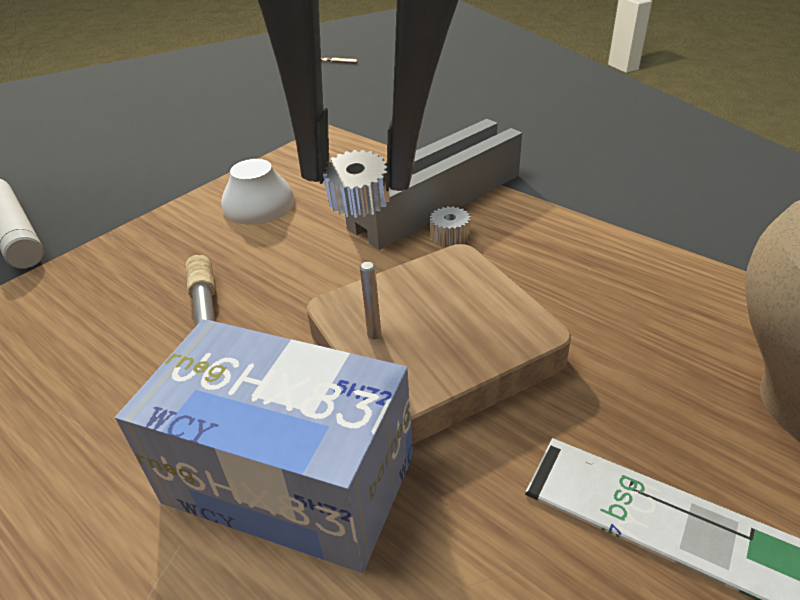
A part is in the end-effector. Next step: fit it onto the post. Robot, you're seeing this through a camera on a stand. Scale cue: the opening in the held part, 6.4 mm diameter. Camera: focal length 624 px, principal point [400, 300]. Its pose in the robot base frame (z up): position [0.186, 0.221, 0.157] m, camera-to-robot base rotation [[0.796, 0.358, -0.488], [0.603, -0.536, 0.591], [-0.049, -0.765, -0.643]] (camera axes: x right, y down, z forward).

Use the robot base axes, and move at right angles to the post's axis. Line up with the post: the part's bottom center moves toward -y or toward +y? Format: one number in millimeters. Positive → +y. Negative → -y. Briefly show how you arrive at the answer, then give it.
Move to the right ≈ 0.3 mm, along [0.73, 0.68, 0.00]
Move away from the viewer ≈ 1.0 mm, along [-0.68, 0.73, 0.00]
y: 0.3 × 0.68 + 1.0 × 0.73 = 0.9 mm
Answer: 0.9

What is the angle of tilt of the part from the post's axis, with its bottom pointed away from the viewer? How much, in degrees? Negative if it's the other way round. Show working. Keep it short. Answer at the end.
Bottom at [359, 197]
10 mm back along its center line: [356, 173]
If it were straight, that would be at [356, 171]
The difference has a component of 1.7 px toward the viewer
At about 1.45 px/mm, that's 1.7 / 1.45 = 1.2 mm
Its top leans asin(1.2 / 10) = 7° that way, so its bottom points away from the viewer
Answer: 7

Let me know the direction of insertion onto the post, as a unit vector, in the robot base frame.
[0.00, 0.00, -1.00]

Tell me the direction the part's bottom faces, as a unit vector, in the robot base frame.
[-0.06, 0.10, -0.99]

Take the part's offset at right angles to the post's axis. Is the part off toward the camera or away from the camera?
toward the camera

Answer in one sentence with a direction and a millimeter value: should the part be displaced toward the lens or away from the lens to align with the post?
It should be displaced 1.0 mm away from the lens.

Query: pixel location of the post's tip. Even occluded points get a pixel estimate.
[367, 265]

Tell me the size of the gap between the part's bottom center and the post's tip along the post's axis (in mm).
30.0 mm

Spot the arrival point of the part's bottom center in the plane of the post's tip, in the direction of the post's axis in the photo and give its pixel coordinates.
[366, 266]

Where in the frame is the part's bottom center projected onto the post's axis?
[360, 195]
